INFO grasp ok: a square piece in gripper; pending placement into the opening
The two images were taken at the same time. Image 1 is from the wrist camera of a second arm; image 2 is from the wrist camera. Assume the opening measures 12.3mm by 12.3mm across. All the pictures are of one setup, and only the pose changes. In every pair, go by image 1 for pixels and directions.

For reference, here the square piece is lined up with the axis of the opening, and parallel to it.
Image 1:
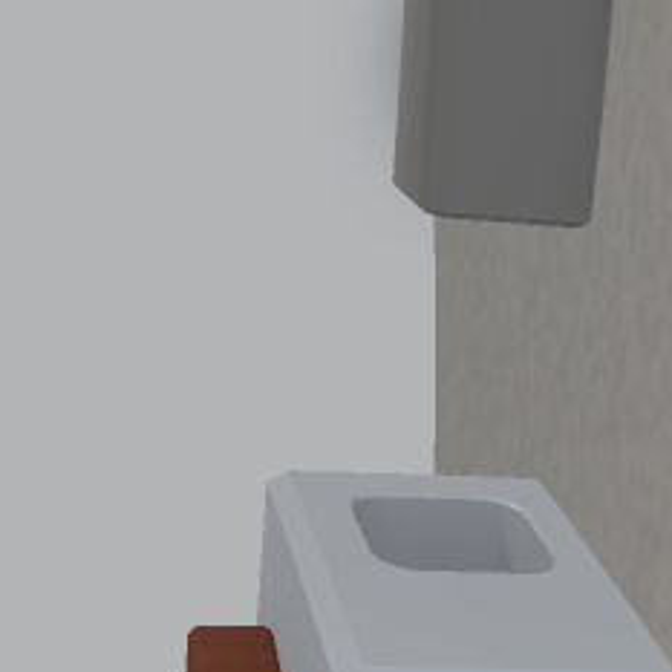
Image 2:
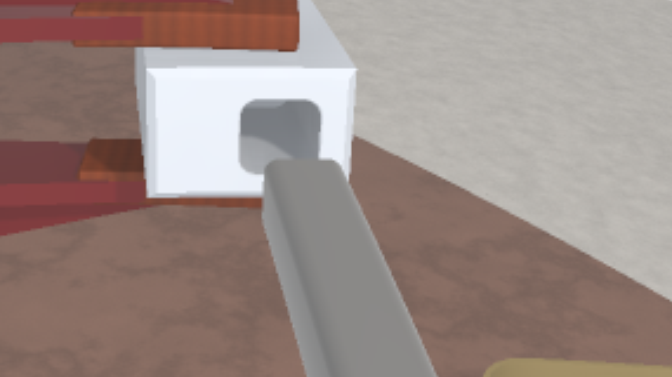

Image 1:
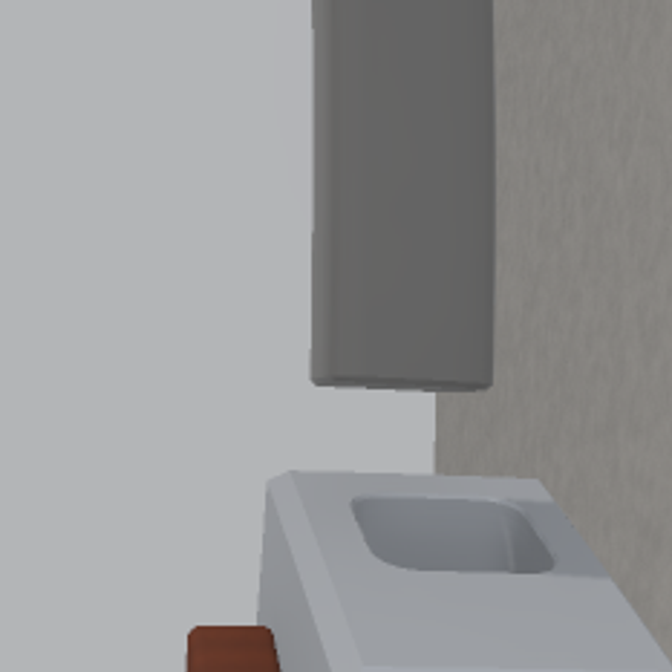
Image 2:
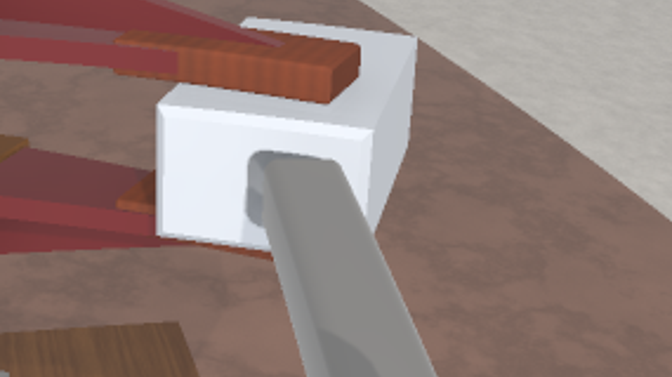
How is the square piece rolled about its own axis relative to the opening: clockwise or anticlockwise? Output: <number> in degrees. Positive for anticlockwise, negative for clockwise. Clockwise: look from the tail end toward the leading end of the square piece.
0
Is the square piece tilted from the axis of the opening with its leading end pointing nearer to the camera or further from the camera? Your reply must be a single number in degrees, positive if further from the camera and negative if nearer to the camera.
-20
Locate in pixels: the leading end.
(399, 387)
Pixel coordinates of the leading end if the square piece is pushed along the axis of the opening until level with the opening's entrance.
(387, 507)
